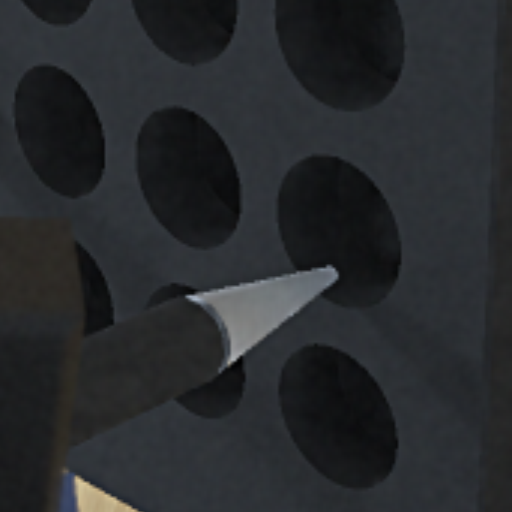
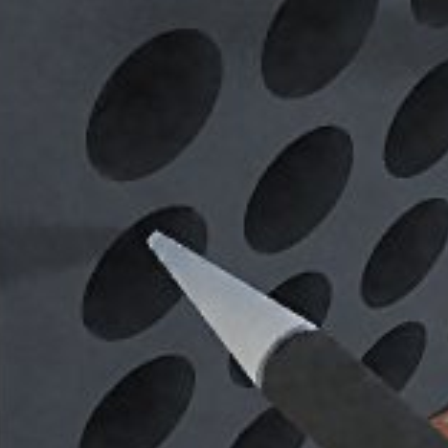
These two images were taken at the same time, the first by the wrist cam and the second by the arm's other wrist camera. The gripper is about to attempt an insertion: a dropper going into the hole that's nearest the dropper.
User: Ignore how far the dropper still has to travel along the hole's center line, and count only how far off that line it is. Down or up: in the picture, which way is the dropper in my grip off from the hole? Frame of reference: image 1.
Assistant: down

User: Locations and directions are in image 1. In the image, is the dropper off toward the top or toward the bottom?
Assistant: Bottom

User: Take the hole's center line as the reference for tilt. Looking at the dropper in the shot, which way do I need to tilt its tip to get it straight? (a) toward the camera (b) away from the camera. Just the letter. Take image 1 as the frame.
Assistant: a

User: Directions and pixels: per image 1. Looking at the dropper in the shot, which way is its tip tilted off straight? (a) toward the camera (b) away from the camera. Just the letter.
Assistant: b

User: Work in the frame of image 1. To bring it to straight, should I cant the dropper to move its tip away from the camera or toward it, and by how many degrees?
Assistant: Tip toward the camera, 2.7°

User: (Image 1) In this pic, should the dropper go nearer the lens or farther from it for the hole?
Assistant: Nearer

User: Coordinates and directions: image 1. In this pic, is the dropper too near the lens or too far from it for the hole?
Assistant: Too far
